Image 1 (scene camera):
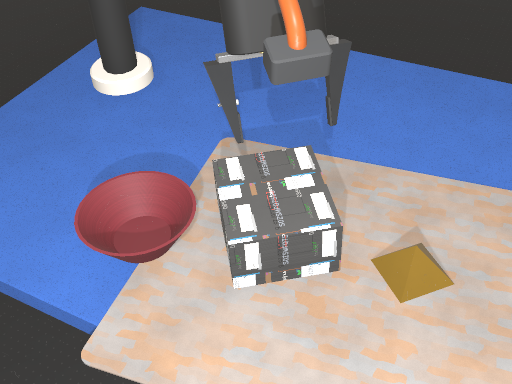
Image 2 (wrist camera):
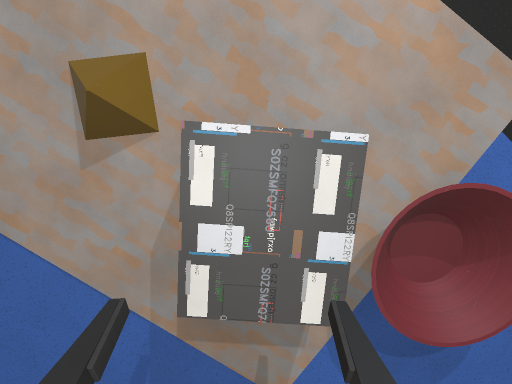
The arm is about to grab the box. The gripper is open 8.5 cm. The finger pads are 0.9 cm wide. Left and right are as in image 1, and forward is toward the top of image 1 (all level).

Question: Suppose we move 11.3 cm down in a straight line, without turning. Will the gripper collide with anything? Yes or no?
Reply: Yes
